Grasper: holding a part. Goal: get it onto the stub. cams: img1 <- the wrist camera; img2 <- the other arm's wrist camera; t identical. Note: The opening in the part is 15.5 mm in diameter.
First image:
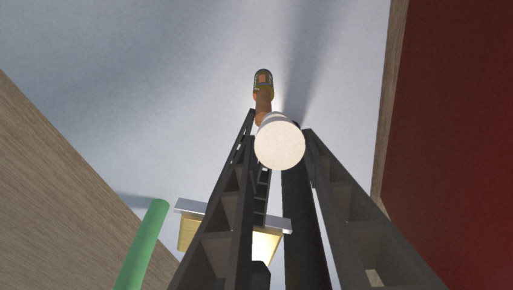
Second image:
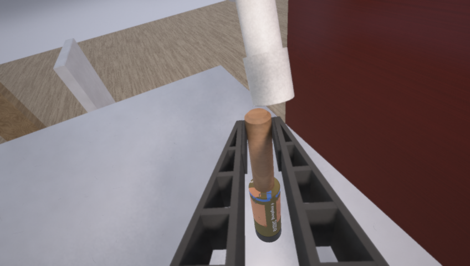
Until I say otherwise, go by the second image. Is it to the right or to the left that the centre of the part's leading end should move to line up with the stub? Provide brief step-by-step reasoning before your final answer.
Leading end at [273, 100], stub at [257, 113]
Gap along the axis ≈ 5.6 mm
Pushed straight on, it lands at [273, 109]
Its miss has a component of 16.3 px to the right
Scale that way ≈ 1.91 px/mm
Offset = 16.3 / 1.91 = 8.5 mm
So: Left

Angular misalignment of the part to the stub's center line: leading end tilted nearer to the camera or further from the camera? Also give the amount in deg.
Nearer, 18 degrees

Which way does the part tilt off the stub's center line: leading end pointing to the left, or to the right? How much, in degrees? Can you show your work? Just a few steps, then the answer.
Leading end at [273, 100]
30 mm back along its center line: [261, 38]
If it were straight, that would be at [270, 38]
The difference has a component of 8.2 px to the left
At about 2.26 px/mm, that's 8.2 / 2.26 = 3.6 mm
Its back end leans asin(3.6 / 30) = 7° that way, so its leading end points to the right
So: Right, 7 degrees
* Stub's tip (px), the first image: [263, 121]
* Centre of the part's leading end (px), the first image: [275, 125]
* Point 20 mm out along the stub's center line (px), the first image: [263, 134]
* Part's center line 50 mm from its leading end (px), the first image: [277, 137]
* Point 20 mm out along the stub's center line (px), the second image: [253, 77]
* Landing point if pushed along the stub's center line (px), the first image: [274, 121]

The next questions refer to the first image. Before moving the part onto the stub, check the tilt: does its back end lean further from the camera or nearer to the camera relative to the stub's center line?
Nearer
